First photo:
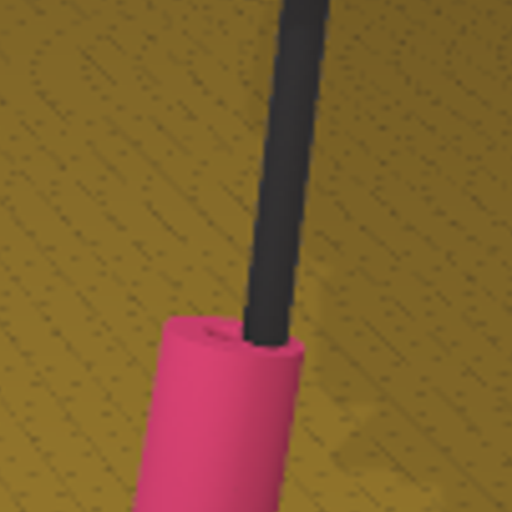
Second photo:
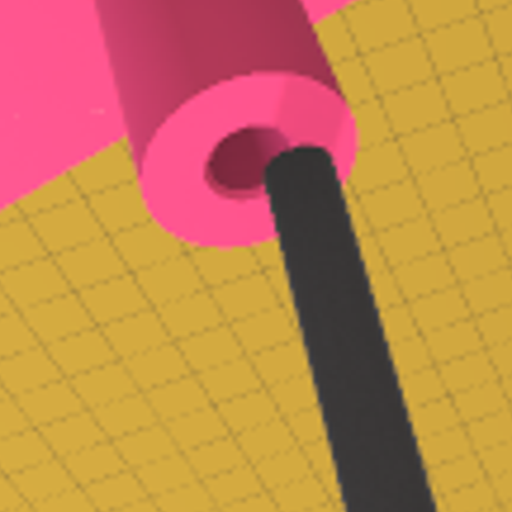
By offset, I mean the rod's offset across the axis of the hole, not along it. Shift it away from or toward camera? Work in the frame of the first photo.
Away
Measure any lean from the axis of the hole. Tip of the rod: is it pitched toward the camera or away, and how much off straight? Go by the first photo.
Away, 8°
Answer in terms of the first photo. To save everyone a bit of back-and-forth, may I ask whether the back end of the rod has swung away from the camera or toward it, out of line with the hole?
Toward
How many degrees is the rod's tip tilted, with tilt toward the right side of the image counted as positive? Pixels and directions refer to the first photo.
3°
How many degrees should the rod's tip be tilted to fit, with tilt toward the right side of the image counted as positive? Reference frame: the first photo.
-3°
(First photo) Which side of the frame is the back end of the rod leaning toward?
Left
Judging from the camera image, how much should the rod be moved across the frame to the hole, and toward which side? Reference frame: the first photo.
3.5 mm toward the left
